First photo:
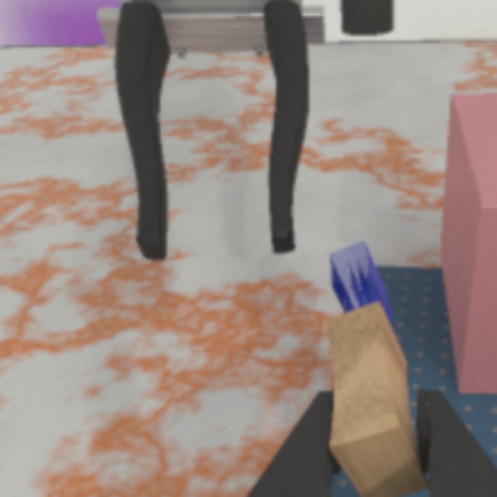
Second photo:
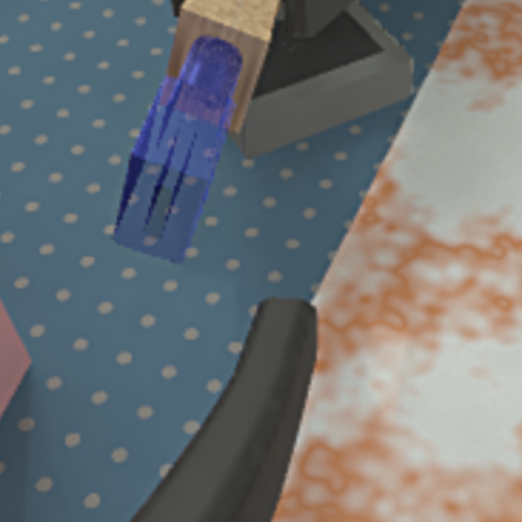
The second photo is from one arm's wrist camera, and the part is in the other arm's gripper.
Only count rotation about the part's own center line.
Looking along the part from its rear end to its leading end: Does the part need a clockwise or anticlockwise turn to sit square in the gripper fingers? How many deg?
Clockwise, 19°
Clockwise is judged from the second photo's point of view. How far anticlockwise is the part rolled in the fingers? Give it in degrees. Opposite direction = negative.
-19
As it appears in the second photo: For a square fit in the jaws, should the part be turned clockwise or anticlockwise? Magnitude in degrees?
Anticlockwise, 19°
